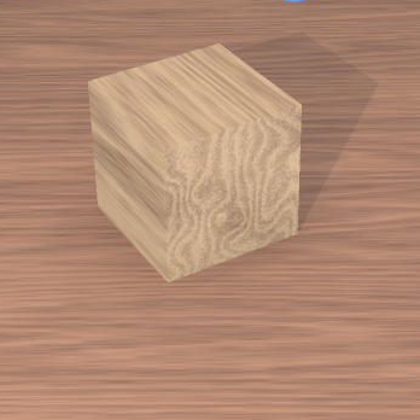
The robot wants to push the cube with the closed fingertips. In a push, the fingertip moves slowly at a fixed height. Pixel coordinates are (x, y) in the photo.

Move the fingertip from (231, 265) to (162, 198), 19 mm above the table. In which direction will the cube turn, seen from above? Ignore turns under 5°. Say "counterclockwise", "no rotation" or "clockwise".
clockwise
